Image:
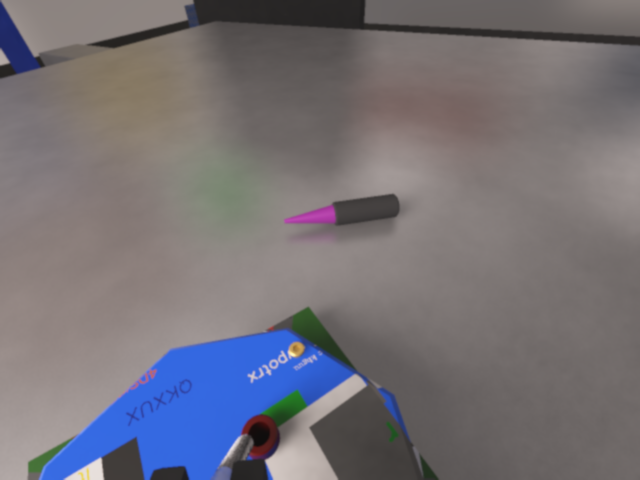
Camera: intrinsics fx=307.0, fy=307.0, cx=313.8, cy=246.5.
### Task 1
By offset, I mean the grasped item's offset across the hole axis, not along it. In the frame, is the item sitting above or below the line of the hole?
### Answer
Below

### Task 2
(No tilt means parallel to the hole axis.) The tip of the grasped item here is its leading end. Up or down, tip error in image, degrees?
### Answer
Up 31°

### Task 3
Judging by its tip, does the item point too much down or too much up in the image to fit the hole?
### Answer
up

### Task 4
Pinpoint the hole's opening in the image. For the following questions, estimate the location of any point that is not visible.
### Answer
[259, 433]

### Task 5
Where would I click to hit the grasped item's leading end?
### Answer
[244, 443]

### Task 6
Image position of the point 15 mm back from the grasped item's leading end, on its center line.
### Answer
[226, 474]

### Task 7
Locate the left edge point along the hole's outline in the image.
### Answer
[247, 433]

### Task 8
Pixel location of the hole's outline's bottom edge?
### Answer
[257, 446]

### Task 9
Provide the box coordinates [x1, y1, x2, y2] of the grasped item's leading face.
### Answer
[236, 434, 253, 453]

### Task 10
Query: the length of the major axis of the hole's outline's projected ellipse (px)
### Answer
26 px

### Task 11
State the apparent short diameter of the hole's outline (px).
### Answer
22 px

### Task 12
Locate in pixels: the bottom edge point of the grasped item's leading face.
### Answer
[244, 453]

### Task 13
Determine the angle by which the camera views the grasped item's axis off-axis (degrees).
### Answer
21 deg

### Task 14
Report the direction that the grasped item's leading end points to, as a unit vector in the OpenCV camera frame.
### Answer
[0.00, 0.25, 0.97]

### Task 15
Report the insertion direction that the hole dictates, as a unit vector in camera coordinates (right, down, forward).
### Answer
[0.04, 0.71, 0.70]

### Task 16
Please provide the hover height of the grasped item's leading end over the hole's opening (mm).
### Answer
3.2 mm

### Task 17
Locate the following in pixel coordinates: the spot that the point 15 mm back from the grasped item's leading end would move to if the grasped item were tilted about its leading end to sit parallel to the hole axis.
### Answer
[229, 423]

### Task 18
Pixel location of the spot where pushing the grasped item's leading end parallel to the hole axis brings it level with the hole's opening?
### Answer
[247, 447]

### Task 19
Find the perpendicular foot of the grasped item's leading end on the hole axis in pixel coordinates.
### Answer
[256, 429]
